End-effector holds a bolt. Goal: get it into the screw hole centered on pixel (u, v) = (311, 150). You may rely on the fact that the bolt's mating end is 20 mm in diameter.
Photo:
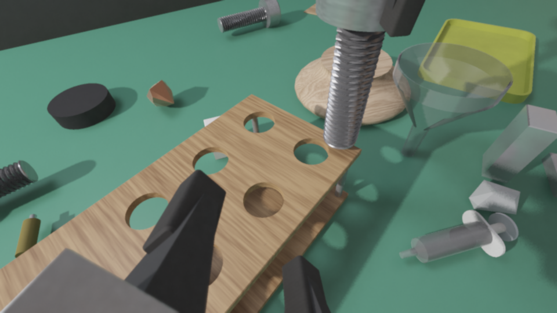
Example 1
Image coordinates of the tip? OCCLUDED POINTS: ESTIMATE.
(339, 138)
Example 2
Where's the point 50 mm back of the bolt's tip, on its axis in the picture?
(355, 59)
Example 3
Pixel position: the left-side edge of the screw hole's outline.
(293, 148)
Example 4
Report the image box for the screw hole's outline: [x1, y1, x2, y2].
[293, 138, 329, 164]
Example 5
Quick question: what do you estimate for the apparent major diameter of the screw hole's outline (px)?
36 px
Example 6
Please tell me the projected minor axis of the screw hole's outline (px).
26 px
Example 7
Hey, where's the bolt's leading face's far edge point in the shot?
(340, 127)
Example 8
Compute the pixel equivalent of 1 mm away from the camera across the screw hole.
1.2
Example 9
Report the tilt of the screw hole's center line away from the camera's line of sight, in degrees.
42°
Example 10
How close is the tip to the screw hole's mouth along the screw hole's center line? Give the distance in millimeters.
5.6 mm
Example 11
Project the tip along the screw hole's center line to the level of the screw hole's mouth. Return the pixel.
(338, 144)
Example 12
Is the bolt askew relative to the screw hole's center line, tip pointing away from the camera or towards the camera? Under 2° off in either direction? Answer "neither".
neither
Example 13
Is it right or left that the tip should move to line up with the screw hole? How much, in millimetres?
Left, 15.5 mm
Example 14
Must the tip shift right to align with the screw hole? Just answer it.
No
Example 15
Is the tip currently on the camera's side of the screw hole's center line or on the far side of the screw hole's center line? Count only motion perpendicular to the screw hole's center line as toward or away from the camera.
Far side
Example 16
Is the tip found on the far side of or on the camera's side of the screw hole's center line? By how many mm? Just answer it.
Far side, 8.1 mm
